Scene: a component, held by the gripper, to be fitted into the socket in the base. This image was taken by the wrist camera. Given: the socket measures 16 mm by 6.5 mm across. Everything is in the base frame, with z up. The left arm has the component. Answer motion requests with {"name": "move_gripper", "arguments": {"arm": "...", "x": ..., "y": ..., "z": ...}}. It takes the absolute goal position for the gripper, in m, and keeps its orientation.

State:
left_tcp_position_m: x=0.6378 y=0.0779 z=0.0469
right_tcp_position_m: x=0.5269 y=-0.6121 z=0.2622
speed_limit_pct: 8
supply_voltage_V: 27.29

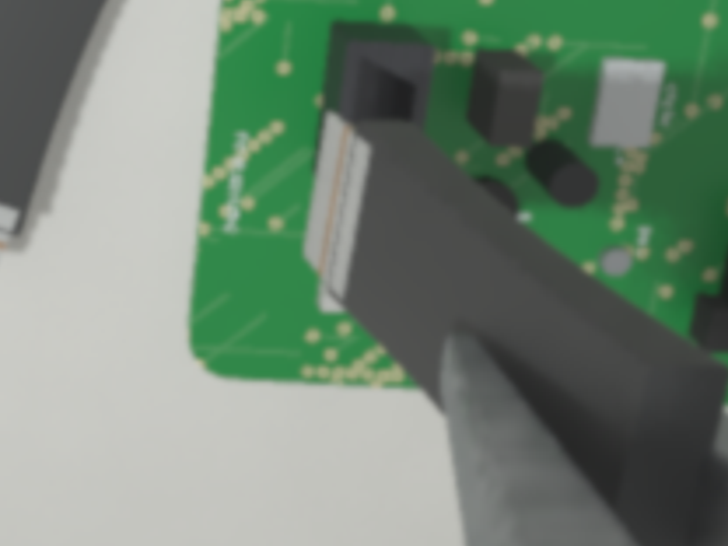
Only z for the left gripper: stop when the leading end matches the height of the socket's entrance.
{"name": "move_gripper", "arguments": {"arm": "left", "x": 0.6378, "y": 0.0779, "z": 0.0374}}
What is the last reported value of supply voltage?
27.29 V
